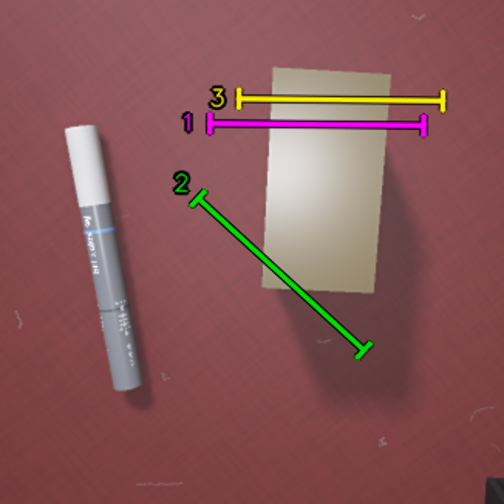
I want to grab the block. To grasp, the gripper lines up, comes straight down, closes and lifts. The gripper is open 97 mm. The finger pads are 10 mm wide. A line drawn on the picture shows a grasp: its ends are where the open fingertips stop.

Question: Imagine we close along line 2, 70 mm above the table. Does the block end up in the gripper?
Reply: No
